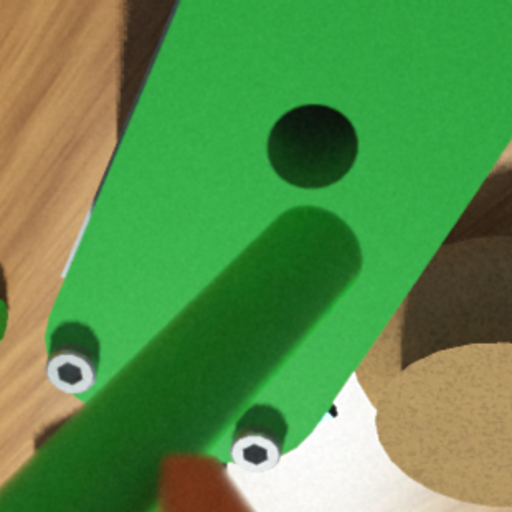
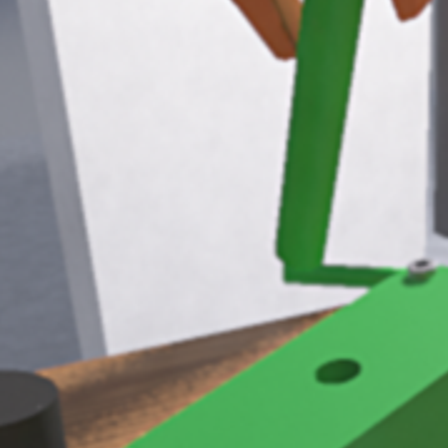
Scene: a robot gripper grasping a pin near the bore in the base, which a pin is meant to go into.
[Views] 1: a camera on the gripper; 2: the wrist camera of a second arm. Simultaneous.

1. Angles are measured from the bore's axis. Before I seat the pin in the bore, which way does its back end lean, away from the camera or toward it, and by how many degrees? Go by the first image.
Away from the camera, by 2 degrees.

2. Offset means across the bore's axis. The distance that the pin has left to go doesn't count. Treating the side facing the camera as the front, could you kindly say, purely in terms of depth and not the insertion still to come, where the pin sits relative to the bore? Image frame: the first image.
In front of it

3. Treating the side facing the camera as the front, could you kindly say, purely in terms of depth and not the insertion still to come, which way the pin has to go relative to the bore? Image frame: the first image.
Toward the back

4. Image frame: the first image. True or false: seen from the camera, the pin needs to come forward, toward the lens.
False

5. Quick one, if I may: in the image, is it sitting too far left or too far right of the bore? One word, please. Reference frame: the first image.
right

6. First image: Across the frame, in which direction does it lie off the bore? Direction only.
right

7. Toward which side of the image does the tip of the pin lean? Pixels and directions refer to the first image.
Right

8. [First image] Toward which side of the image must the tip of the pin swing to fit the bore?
Left

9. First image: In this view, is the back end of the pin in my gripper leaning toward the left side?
Yes
